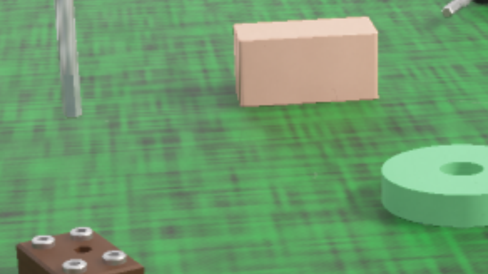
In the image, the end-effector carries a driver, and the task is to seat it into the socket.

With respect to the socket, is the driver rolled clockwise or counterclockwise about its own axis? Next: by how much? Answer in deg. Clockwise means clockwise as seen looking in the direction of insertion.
Unclear from this view: probably between 27.0° clockwise and 15.0° counterclockwise. I'd look again from closer, or from another side.
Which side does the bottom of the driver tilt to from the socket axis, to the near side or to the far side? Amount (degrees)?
0.1° to the far side
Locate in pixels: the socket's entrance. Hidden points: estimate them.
(83, 249)
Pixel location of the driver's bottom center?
(72, 115)
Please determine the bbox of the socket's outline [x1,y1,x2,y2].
[73, 246, 92, 252]
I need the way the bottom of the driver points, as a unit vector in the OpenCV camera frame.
[0.04, 0.92, 0.38]
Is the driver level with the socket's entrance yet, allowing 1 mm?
no
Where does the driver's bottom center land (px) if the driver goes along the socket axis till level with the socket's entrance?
(83, 249)
